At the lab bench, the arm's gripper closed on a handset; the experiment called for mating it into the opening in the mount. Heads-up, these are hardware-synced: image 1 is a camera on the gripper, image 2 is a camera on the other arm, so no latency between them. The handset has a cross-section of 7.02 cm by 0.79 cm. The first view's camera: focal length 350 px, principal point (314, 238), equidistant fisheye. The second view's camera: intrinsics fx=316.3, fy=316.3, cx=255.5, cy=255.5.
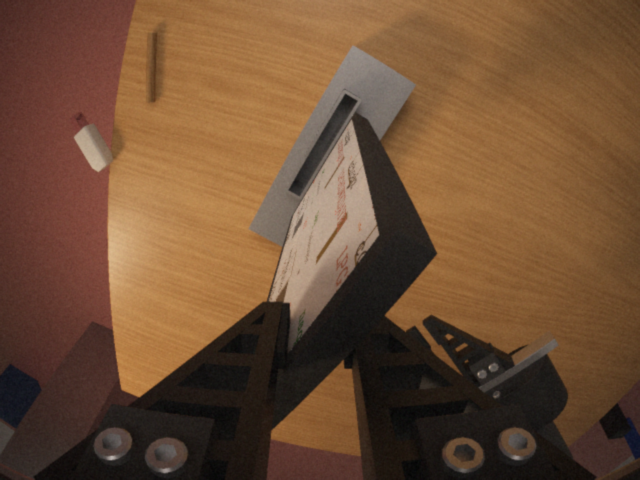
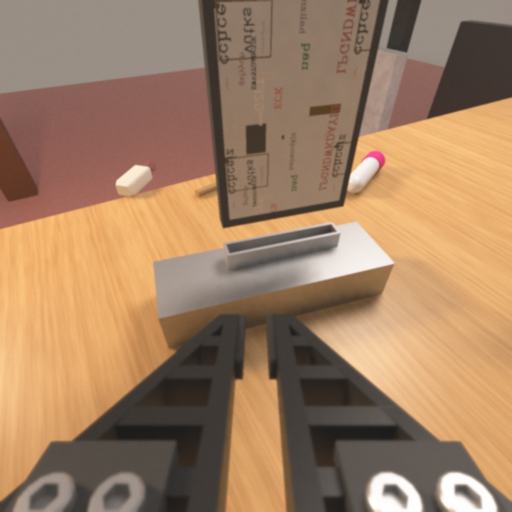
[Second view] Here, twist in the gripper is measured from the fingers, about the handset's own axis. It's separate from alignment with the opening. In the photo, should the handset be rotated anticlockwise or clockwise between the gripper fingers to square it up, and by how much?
It should be rotated 30° anticlockwise between the fingers.
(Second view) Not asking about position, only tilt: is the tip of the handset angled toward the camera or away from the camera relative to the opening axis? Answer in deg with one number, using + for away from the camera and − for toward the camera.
0
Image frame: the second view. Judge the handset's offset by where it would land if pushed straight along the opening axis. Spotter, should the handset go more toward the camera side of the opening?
No
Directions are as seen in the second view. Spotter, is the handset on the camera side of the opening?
Yes
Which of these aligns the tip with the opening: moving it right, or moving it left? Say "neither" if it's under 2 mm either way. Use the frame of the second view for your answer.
neither
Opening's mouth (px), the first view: (321, 146)
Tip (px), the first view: (327, 169)
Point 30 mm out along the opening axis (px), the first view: (318, 159)
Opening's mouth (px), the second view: (283, 237)
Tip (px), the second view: (283, 213)
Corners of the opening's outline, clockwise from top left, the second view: (226, 244), (331, 223), (337, 231), (229, 253)
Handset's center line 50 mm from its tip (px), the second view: (289, 120)
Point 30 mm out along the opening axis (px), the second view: (286, 196)
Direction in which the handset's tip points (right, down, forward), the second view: [0.00, 0.74, 0.68]
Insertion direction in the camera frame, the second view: [0.00, 0.74, 0.68]
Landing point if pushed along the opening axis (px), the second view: (281, 246)
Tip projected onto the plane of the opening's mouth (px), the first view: (329, 158)
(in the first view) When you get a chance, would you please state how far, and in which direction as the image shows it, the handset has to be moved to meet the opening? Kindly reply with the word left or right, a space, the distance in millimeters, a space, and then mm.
left 5 mm
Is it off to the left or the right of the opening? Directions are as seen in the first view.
right
